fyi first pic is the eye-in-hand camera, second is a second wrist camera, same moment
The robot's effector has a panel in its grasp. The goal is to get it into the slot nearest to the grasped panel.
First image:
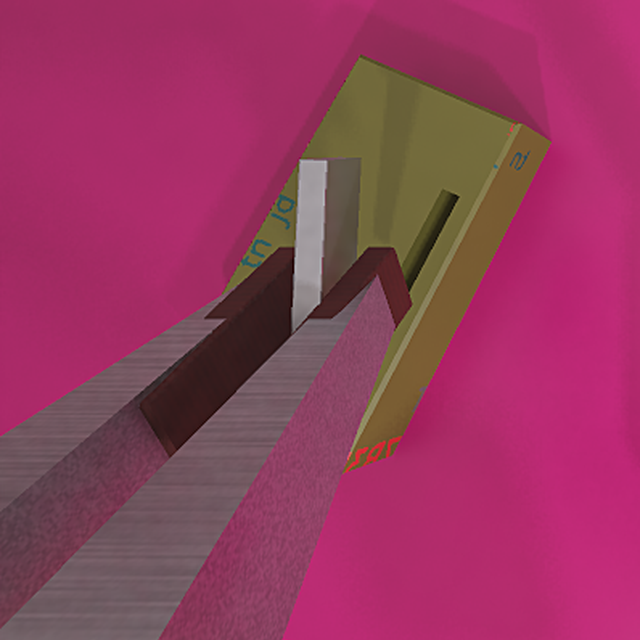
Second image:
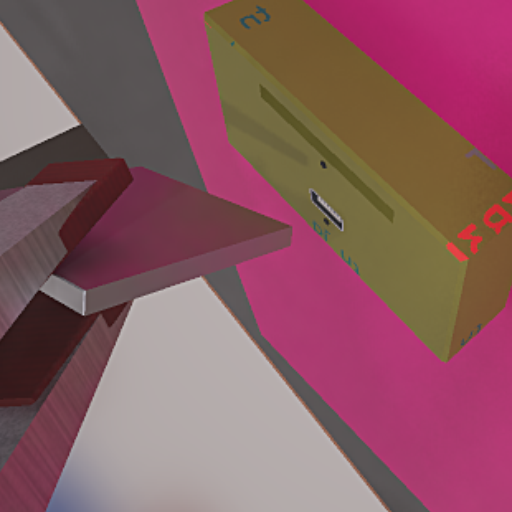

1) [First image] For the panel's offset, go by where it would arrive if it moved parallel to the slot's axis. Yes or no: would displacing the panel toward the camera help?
No

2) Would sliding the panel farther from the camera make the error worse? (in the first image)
No

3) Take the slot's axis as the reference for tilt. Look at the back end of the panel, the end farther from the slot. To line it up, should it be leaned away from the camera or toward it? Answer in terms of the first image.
Away

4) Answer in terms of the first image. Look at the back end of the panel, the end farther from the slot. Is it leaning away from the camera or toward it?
Toward it

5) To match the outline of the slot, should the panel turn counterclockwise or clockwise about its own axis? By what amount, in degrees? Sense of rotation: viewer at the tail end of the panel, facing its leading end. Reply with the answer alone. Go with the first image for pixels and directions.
Clockwise, 23°

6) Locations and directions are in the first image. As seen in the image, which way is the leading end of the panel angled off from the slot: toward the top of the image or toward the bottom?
top

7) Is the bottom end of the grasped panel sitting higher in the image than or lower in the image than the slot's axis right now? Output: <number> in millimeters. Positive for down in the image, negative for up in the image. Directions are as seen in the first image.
-2

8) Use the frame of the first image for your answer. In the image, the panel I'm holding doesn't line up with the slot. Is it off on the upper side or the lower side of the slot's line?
upper
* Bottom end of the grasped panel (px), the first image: (345, 269)
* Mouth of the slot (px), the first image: (403, 281)
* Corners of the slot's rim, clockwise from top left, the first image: (442, 188), (459, 196), (363, 380), (345, 371)
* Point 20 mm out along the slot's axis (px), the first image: (353, 279)
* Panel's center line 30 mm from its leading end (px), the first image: (318, 295)
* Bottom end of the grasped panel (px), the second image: (211, 203)
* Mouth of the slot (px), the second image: (323, 150)
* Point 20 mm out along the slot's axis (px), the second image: (246, 197)
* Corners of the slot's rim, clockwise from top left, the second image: (259, 82), (393, 210), (393, 224), (261, 97)
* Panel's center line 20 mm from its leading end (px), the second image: (117, 225)
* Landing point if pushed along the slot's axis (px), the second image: (316, 140)
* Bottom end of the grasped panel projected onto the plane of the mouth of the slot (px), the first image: (412, 274)

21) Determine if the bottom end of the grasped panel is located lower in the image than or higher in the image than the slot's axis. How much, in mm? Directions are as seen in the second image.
Higher, 3 mm

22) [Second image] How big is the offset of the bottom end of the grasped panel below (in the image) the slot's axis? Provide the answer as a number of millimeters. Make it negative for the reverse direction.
-3

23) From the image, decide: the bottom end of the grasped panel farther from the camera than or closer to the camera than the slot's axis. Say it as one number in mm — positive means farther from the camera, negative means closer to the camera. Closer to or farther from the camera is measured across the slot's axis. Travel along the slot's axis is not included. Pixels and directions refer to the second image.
0
